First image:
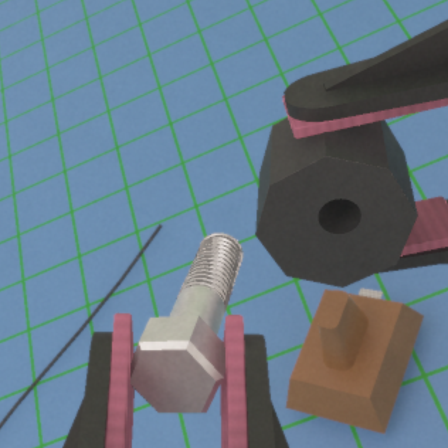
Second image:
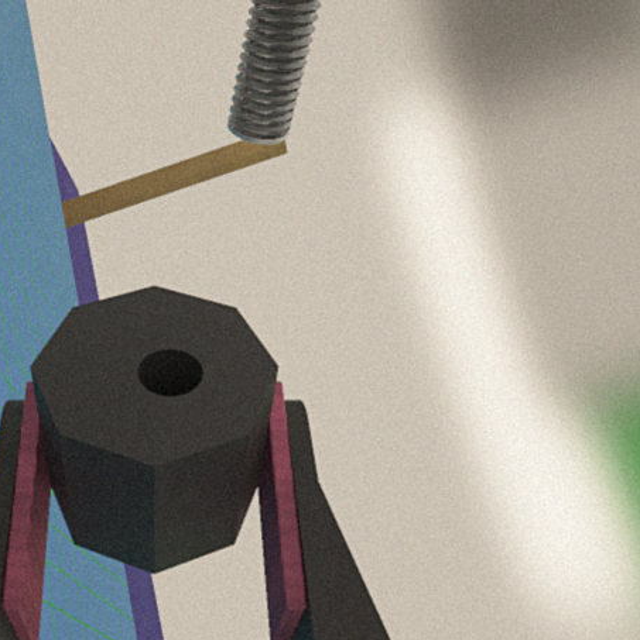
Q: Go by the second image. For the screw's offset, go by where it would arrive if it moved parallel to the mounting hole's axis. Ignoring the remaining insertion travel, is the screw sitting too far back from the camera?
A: Yes.
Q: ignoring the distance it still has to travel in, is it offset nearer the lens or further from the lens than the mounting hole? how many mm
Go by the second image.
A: further from the lens, 21 mm
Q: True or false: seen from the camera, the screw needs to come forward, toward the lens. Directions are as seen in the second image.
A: True
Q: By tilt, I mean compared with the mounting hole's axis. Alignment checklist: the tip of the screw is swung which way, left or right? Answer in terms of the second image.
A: left
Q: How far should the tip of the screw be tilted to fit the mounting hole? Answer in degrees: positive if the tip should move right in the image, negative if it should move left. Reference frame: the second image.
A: +7°
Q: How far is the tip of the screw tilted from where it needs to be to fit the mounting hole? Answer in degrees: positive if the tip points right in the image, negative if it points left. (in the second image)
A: -7°
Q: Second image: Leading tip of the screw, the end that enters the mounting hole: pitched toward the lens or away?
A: Toward the lens
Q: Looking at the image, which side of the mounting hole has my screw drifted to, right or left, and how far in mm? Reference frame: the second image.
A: Right, 9 mm
